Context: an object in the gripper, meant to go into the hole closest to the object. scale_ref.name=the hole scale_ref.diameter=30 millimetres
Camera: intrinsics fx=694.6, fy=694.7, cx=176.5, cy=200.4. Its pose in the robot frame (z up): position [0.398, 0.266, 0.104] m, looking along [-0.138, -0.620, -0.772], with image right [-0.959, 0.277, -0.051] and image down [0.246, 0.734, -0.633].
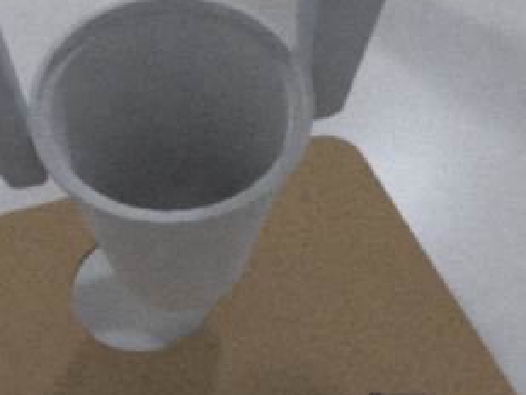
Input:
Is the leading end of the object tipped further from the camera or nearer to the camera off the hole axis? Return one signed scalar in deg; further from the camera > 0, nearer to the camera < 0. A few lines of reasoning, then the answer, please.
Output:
Leading end at (178, 245)
30 mm back along its center line: (173, 157)
If it were straight, that would be at (168, 131)
The difference has a component of 24.9 px nearer to the camera
At about 4.75 px/mm, that's 24.9 / 4.75 = 5.2 mm
Its tail end leans asin(5.2 / 30) = 10° that way, so its leading end points further from the camera
Answer: 10
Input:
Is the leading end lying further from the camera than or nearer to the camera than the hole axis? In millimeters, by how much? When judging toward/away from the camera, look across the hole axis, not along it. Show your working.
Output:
Leading end at (178, 245), hole at (143, 284)
Gap along the axis ≈ 15.2 mm
Pushed straight in, it lands at (182, 288)
Its miss has a component of 9.1 px nearer to the camera
Scale that way ≈ 4.14 px/mm
Offset = 9.1 / 4.14 = 2.2 mm
Answer: nearer, 2.2 mm
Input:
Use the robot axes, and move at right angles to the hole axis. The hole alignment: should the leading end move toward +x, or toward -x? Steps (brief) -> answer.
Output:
Move to the right ≈ -7.8 mm, along [-0.99, 0.16, 0.00]
Move further from the camera ≈ 2.2 mm, along [-0.16, -0.99, 0.00]
x: -7.8 × -0.99 + 2.2 × -0.16 = 7.4 mm
Answer: +x
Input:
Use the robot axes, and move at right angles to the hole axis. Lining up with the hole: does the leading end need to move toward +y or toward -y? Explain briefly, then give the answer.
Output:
Move to the right ≈ -7.8 mm, along [-0.99, 0.16, 0.00]
Move further from the camera ≈ 2.2 mm, along [-0.16, -0.99, 0.00]
y: -7.8 × 0.16 + 2.2 × -0.99 = -3.4 mm
Answer: -y
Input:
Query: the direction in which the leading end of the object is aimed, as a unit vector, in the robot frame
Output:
[-0.02, -0.17, -0.98]
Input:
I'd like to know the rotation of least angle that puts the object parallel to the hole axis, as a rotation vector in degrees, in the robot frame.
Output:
[10, -1, 0]
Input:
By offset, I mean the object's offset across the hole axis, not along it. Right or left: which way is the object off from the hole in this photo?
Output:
It's off to the right.
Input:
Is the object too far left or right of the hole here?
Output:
right
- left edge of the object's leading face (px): (109, 253)
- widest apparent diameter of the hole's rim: 146 px
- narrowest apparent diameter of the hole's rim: 123 px
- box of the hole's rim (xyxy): [70, 226, 215, 350]
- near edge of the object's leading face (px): (187, 310)
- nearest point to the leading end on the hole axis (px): (136, 241)
